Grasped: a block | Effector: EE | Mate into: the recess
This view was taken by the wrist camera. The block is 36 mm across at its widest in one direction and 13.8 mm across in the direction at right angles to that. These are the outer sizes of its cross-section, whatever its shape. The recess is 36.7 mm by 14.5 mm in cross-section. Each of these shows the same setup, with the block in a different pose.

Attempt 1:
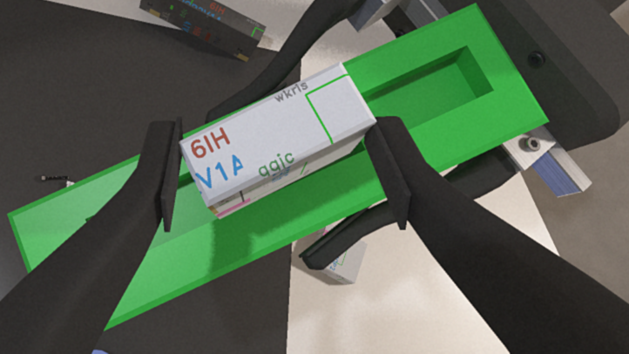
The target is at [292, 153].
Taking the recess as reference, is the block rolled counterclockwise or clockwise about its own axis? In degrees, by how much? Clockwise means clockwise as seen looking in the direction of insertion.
2 degrees counterclockwise
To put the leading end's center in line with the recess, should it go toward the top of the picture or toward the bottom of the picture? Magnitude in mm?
4 mm up
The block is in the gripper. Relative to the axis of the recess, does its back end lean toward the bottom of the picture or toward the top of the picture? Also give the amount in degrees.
2 degrees up
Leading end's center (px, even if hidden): [271, 161]
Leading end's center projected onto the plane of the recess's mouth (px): [269, 167]
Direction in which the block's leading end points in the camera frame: [0.08, 0.25, 0.96]
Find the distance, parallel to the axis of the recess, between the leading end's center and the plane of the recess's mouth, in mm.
Can't tell exactly when looking along the axis: roughly 2 to 18 mm. A side view would settle it.

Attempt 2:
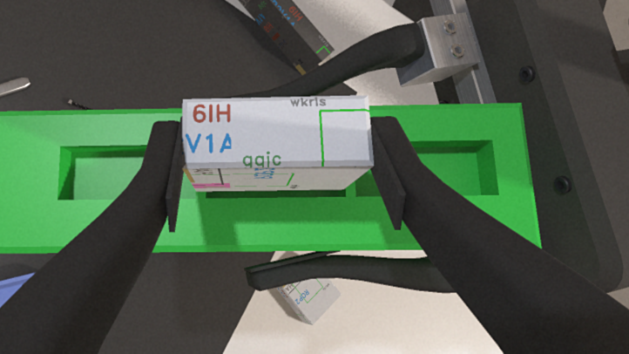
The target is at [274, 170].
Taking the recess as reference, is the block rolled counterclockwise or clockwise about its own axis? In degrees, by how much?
0 degrees
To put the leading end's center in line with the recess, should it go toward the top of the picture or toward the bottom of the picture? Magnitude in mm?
1 mm down
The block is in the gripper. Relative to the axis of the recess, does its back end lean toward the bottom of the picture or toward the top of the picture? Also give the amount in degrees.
3 degrees up
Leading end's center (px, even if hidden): [268, 163]
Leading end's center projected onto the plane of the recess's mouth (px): [266, 167]
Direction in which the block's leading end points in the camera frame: [0.05, 0.27, 0.96]
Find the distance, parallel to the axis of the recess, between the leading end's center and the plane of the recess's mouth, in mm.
Can't tell exactly when looking along the axis: roughly 1 to 16 mm. A side view would settle it.

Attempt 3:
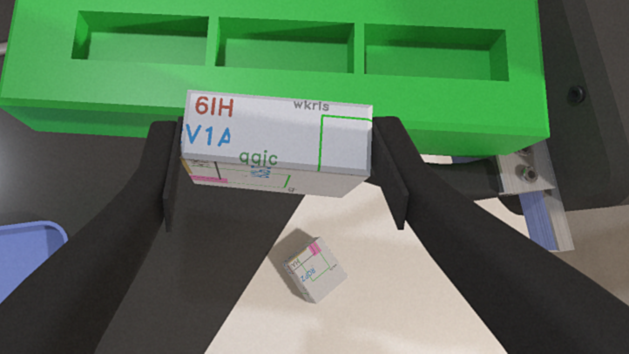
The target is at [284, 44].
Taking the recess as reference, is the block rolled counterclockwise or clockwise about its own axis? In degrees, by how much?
2 degrees clockwise
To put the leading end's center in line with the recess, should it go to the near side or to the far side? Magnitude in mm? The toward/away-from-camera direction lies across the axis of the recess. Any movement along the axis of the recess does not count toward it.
33 mm to the far side
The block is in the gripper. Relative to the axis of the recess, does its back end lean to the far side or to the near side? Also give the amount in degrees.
0 degrees
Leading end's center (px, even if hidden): [269, 163]
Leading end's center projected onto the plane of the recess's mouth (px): [269, 164]
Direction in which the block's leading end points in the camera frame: [0.06, 0.27, 0.96]
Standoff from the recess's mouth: 1 mm

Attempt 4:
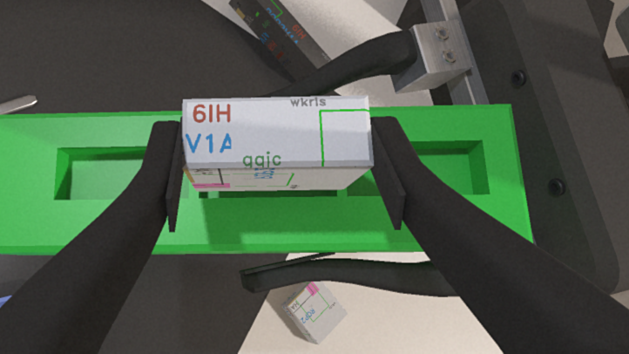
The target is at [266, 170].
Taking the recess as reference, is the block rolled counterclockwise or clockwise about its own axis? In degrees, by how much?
0 degrees
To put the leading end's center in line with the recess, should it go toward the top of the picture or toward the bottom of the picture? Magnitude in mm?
0 mm
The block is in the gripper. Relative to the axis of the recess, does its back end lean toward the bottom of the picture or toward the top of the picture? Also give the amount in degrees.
0 degrees
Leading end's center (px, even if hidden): [268, 163]
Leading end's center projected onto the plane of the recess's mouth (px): [266, 170]
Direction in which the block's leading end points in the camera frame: [0.05, 0.27, 0.96]
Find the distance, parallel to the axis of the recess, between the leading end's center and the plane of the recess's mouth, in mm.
Can't tell exactly when looking along the axis: roughly 3 to 18 mm. A side view would settle it.

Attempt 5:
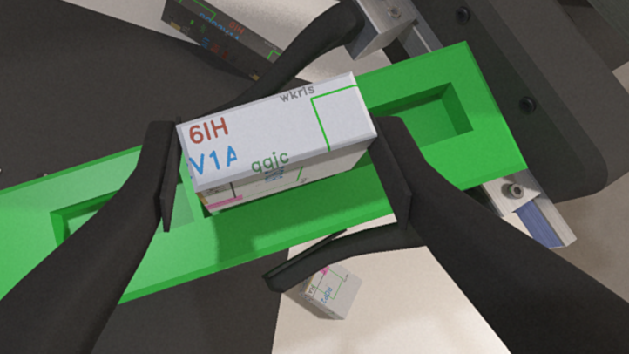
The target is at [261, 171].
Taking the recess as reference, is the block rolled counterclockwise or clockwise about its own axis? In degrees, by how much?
1 degree clockwise
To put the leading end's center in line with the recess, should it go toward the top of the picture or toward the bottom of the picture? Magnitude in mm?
0 mm
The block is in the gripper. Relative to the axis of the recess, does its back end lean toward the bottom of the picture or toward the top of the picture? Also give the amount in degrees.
1 degree up
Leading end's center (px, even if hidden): [271, 165]
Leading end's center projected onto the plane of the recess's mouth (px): [269, 172]
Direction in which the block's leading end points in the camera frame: [0.08, 0.29, 0.95]
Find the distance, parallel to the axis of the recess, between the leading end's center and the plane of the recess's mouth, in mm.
Can't tell exactly when looking along the axis: roughly 3 to 18 mm. A side view would settle it.

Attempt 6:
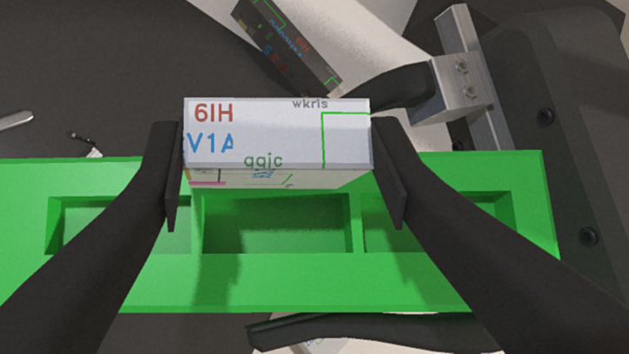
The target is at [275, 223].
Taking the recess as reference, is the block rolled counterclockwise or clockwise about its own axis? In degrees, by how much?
1 degree clockwise
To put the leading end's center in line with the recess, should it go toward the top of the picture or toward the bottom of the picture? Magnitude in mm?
15 mm down
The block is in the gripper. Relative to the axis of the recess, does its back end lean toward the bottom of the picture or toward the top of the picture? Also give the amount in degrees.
1 degree down
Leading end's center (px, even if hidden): [262, 161]
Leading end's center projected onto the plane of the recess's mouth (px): [262, 162]
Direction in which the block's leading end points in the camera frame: [0.00, 0.25, 0.97]
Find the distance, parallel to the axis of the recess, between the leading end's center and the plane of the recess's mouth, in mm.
Can't tell exactly when looking along the axis: roughly 0 to 10 mm. A side view would settle it.

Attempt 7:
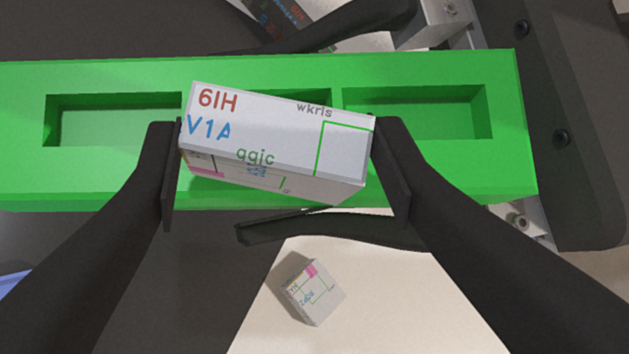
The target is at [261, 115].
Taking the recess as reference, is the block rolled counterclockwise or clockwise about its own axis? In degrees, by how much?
13 degrees clockwise
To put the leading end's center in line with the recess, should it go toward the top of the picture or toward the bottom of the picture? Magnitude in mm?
13 mm up
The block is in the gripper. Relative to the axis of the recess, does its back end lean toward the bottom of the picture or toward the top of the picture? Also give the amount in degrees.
0 degrees
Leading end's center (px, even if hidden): [268, 163]
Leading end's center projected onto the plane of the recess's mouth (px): [267, 164]
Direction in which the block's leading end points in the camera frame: [0.05, 0.27, 0.96]
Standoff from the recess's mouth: 2 mm

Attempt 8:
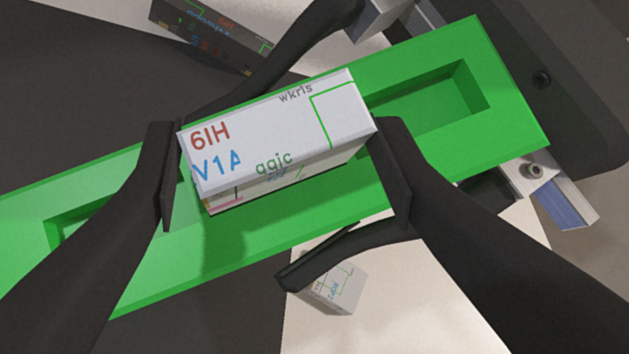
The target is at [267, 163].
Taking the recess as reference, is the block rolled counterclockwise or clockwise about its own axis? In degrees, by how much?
0 degrees
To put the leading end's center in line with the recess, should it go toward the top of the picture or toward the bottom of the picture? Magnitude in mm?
0 mm
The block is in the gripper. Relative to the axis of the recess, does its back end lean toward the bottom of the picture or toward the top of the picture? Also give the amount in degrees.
0 degrees
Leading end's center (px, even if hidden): [267, 163]
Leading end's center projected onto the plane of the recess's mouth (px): [267, 163]
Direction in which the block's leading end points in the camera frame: [0.05, 0.27, 0.96]
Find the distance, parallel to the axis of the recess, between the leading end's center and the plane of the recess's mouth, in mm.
Can't tell exactly when looking along the axis: roughly 0 to 8 mm. A side view would settle it.
